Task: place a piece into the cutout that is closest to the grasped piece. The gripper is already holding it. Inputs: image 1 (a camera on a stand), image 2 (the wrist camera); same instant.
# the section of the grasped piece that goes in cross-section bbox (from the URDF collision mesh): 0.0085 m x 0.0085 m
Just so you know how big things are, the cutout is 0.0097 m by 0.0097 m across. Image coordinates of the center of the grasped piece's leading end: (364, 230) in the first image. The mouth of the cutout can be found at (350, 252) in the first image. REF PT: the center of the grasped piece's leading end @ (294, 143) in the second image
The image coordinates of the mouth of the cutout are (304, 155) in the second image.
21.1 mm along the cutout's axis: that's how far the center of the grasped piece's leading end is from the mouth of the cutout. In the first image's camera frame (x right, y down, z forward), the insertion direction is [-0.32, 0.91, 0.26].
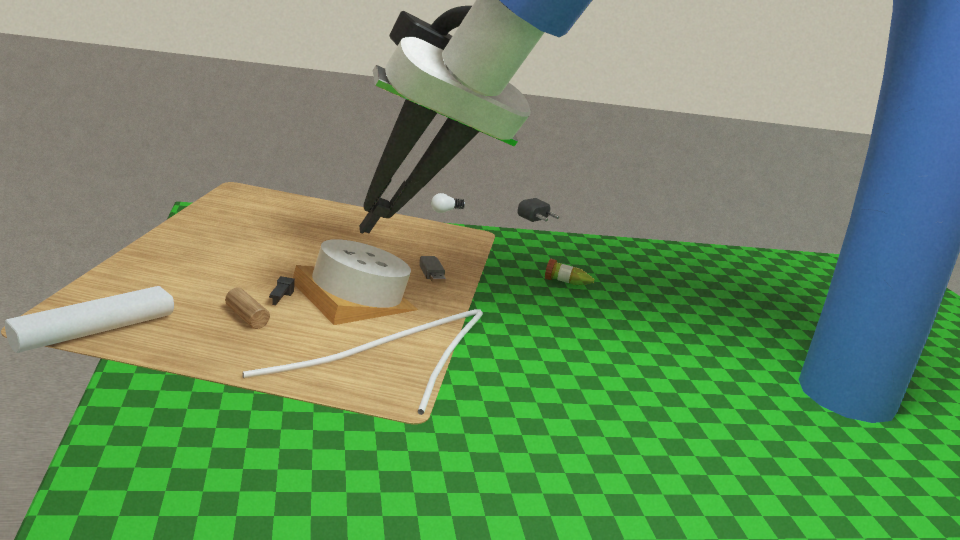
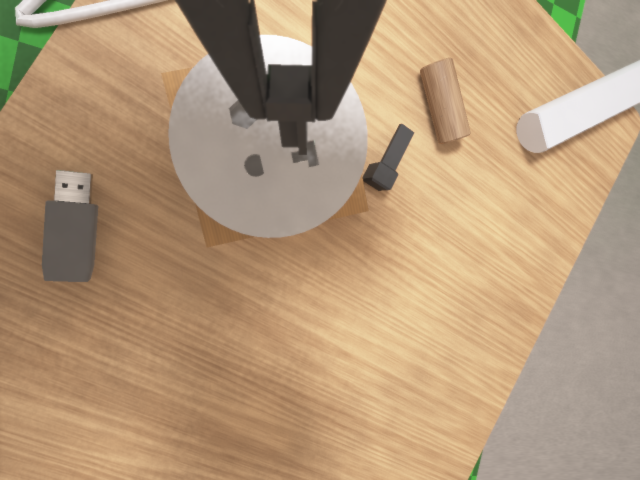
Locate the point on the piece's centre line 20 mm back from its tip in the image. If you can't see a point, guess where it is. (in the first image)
(376, 213)
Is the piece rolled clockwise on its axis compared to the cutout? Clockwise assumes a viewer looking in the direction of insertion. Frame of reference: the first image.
Yes
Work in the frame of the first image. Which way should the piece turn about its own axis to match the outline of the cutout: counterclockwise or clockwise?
Counterclockwise
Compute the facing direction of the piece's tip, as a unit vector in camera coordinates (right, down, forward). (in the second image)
[-0.02, 0.27, 0.96]
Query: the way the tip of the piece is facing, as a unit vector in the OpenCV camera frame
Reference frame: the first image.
[-0.54, 0.66, 0.52]
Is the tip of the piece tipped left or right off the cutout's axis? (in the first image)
Left
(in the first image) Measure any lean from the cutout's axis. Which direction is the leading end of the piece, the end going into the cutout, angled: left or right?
left
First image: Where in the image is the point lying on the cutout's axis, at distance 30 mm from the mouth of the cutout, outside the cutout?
(360, 218)
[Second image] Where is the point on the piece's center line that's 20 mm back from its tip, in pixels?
(291, 109)
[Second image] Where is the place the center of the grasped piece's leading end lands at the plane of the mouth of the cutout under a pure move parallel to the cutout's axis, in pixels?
(290, 148)
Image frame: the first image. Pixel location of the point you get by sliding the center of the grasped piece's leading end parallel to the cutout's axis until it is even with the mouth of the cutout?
(356, 254)
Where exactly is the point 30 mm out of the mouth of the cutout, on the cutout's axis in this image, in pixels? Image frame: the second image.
(313, 149)
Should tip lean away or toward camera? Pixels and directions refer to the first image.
toward
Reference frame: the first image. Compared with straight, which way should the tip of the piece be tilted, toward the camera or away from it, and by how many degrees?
Toward the camera, 20°
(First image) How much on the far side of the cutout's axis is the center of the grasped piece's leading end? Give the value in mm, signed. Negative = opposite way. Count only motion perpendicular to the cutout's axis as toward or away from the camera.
-0.4
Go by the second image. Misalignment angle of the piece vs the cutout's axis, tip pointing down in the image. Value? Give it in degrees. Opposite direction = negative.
24
